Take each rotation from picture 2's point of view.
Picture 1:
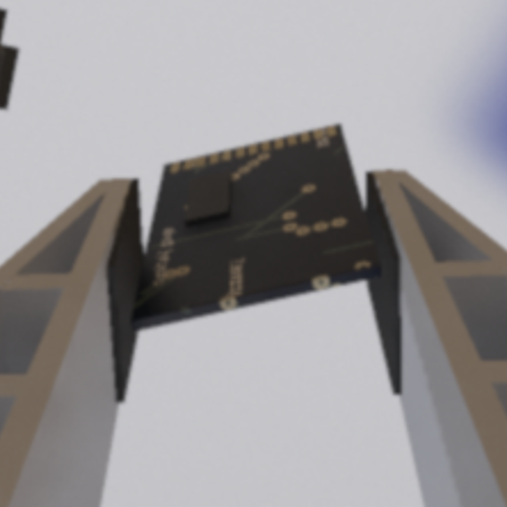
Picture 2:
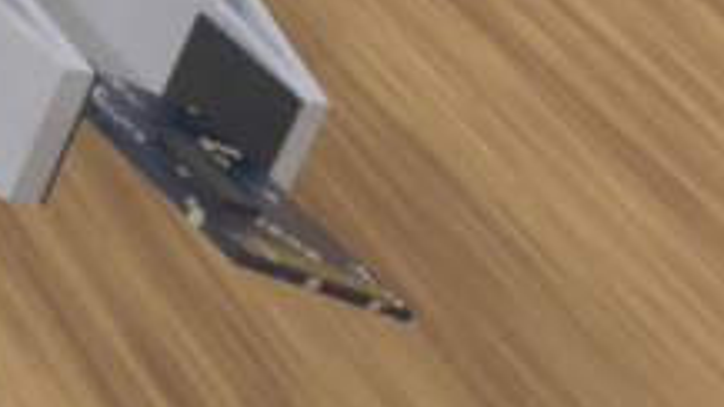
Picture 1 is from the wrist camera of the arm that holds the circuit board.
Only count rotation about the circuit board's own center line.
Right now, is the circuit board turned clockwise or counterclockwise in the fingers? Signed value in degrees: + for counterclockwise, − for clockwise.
-12

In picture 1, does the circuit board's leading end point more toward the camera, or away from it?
Away

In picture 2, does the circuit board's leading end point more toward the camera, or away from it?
Toward
